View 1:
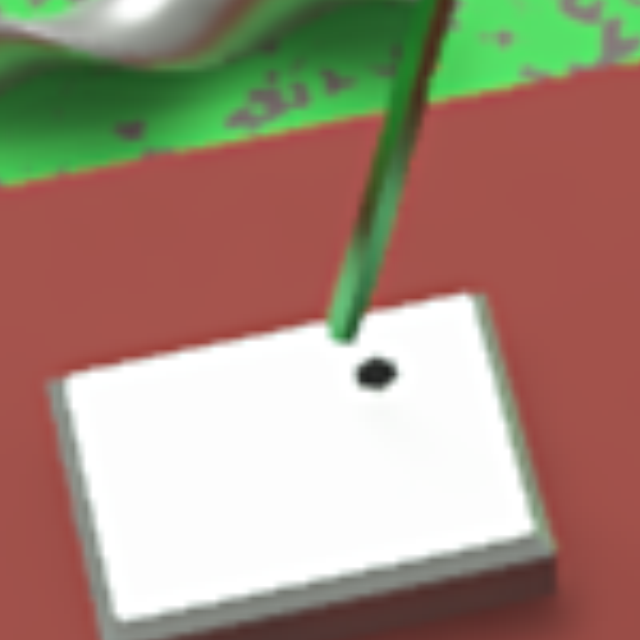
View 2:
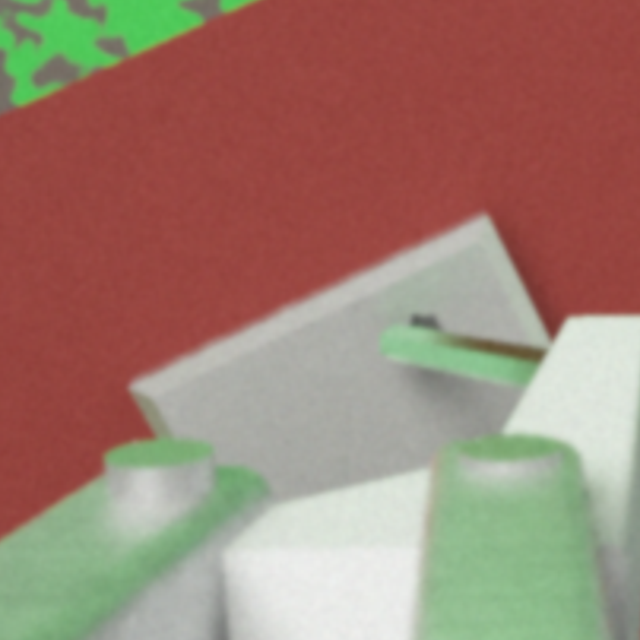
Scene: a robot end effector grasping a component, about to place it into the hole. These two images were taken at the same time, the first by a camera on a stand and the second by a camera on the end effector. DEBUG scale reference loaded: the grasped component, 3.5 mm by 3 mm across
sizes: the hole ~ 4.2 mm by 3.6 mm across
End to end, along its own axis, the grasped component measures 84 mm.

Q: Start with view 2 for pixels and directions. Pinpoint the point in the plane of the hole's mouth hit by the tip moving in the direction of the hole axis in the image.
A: (395, 336)
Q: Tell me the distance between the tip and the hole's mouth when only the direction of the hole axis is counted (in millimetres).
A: 3.9 mm
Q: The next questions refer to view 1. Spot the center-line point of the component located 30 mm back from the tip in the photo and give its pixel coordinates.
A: (411, 88)
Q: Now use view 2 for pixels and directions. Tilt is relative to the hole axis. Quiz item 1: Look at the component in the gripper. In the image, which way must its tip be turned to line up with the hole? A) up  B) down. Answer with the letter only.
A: A
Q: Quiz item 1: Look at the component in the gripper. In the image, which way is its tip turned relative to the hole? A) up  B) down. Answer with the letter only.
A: B
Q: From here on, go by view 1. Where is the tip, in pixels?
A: (342, 337)
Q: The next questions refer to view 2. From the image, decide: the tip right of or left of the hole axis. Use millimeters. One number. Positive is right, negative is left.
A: -2.7
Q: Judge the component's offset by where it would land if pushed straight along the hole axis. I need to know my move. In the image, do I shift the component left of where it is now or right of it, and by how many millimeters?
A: Right of it, 2.7 mm
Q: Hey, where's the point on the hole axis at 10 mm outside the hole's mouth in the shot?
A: (426, 354)
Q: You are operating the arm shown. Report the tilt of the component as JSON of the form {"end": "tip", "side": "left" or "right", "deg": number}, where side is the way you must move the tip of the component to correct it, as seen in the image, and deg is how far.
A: {"end": "tip", "side": "right", "deg": 14}
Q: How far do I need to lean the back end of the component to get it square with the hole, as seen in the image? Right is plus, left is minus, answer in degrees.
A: -14°
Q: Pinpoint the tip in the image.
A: (395, 342)
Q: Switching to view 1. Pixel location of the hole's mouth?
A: (376, 372)
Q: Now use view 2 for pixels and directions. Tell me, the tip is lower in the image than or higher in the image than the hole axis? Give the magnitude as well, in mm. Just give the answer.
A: higher, 0.2 mm
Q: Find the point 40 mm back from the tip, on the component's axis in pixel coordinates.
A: (528, 367)
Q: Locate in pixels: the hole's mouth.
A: (423, 336)
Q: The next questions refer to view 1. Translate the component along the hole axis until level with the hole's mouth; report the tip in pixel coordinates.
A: (345, 367)
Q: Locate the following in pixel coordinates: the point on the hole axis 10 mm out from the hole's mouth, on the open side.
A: (368, 295)
